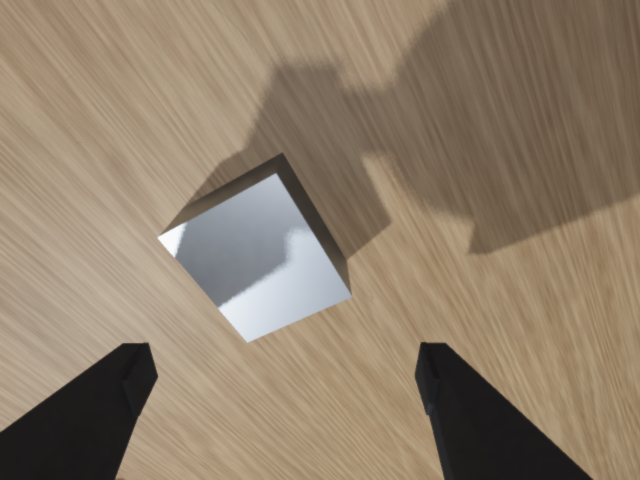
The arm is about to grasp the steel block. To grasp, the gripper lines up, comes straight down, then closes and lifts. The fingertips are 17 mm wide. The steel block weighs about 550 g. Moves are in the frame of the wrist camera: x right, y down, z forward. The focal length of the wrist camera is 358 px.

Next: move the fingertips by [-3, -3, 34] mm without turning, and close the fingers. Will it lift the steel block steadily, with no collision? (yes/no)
no

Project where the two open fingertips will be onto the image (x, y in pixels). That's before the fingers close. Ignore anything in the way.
[181, 327] and [390, 327]

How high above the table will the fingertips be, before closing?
10 mm
